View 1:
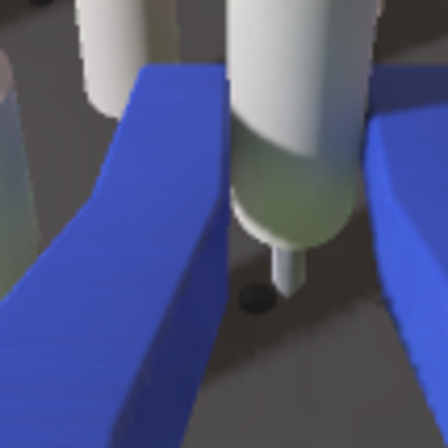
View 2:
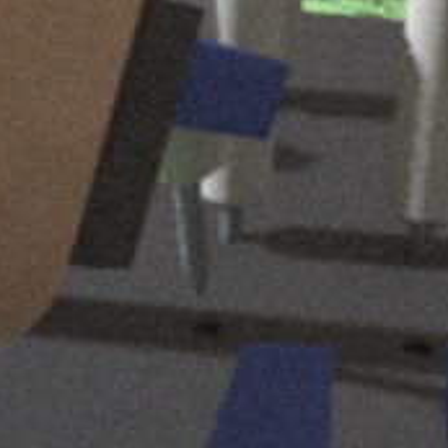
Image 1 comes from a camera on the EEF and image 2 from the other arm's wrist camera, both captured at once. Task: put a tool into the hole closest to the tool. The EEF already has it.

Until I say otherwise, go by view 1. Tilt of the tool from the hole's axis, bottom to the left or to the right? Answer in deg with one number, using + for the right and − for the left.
-1

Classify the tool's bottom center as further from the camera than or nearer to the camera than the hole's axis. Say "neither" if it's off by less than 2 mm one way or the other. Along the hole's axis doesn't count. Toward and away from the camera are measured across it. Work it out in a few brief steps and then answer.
View 1: bottom at (287, 296), hole at (256, 298)
View 2: bottom at (200, 296), hole at (207, 328)
Let g be the gap along the axis, d the offset away from view 1's camera, and s the offset to the right in view 1
s ≈ 3.4 mm
In view 1 it looks 0.2 mm out along the axis: 0.6 g + 0.8 d - 0.01 s = 0.2
In view 2 it looks 4.3 mm out along the axis: 0.87 g + 0.4 d - 0.29 s = 4.3
Solving: g = 9.1 mm, d = -6.5 mm
=> Nearer

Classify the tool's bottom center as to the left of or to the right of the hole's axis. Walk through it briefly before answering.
Bottom at (287, 296), hole at (256, 298)
Gap along the axis ≈ 9.2 mm
Pushed straight in, it lands at (287, 347)
Its miss has a component of 30.4 px to the right
Scale that way ≈ 8.82 px/mm
Offset = 30.4 / 8.82 = 3.4 mm
=> Right

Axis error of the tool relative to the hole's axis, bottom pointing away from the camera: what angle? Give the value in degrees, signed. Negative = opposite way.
13
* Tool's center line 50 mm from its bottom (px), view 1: (300, 38)
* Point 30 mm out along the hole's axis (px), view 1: (253, 118)
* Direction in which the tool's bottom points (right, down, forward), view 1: [0.00, 0.59, 0.81]
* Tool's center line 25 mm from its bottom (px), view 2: (183, 144)
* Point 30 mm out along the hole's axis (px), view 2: (216, 135)
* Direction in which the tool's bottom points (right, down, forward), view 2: [0.03, 0.79, 0.62]
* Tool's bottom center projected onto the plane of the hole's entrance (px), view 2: (198, 354)
